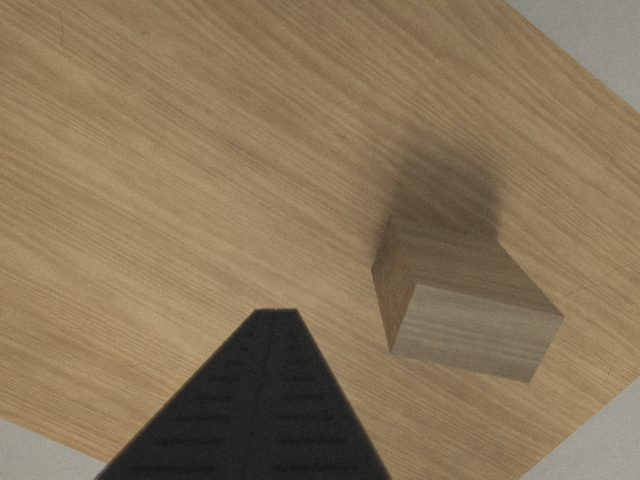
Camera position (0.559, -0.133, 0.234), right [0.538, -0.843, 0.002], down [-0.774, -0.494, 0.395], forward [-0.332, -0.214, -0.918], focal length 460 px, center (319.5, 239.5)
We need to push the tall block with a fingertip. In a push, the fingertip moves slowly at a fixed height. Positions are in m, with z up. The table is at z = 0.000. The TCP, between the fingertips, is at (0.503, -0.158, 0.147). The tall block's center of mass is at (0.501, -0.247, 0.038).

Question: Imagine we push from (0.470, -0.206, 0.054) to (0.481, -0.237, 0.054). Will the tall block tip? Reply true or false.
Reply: false
